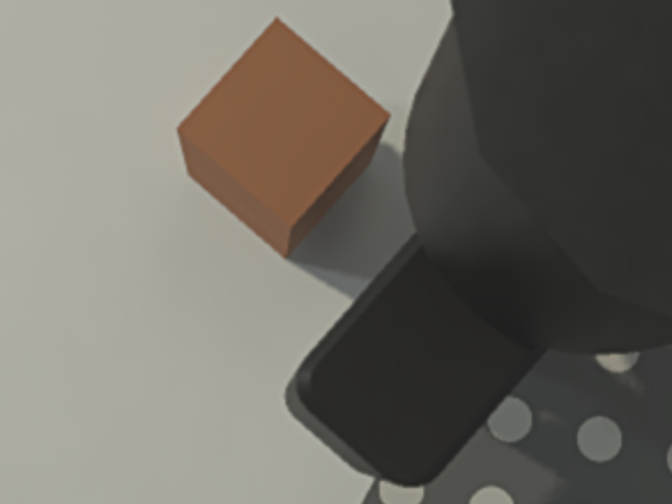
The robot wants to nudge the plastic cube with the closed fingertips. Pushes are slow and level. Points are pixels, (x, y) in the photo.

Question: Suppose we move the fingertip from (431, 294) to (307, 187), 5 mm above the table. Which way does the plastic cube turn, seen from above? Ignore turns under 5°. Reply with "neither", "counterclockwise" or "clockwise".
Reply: neither
